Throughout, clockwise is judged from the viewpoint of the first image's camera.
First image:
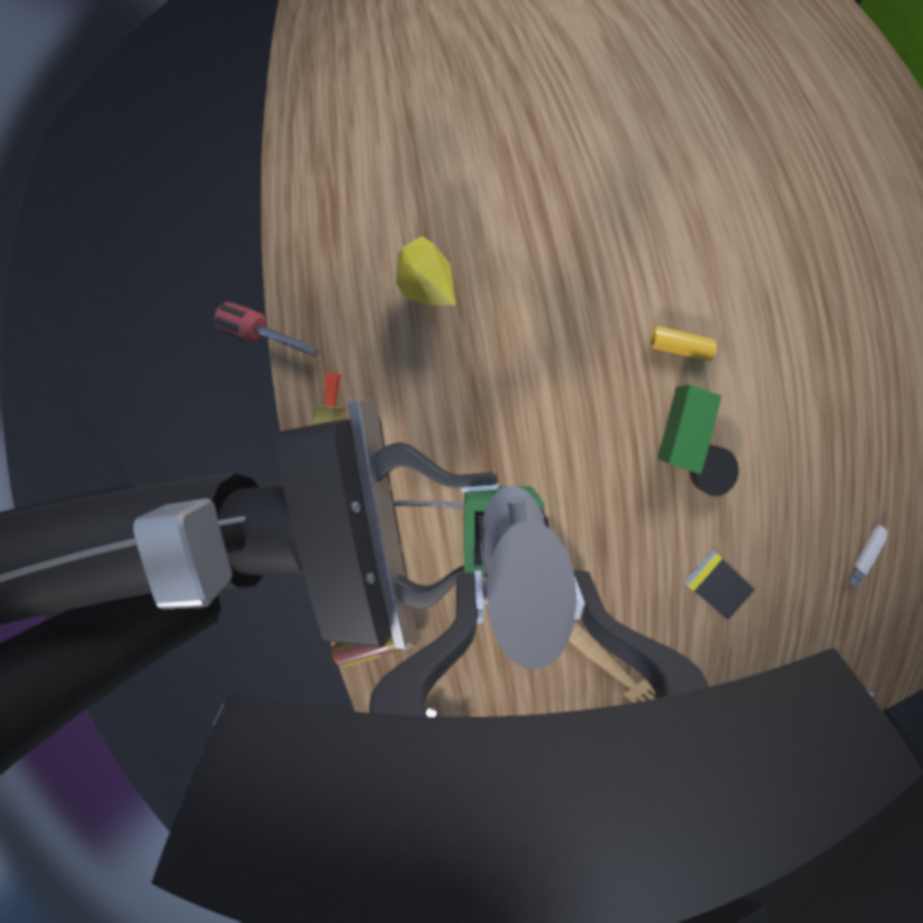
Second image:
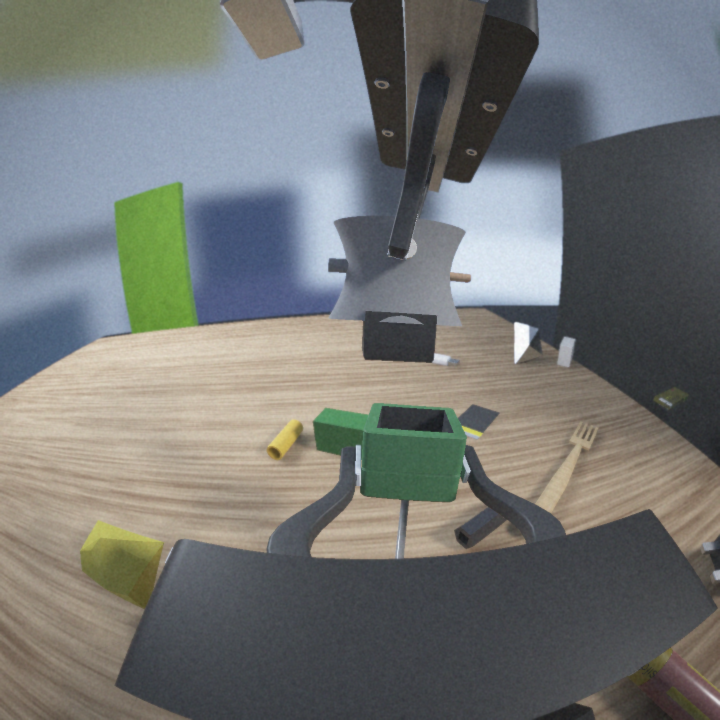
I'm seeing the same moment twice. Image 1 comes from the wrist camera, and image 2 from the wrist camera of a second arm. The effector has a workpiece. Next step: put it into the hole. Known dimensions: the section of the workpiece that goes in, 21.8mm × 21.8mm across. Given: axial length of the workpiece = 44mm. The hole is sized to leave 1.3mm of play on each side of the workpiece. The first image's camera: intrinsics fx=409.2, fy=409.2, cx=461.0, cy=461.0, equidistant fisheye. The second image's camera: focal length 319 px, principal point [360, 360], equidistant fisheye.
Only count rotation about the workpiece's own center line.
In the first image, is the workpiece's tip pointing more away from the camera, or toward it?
away
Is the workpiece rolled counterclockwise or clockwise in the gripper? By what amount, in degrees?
9° counterclockwise
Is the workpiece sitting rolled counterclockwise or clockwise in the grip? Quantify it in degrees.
9° counterclockwise
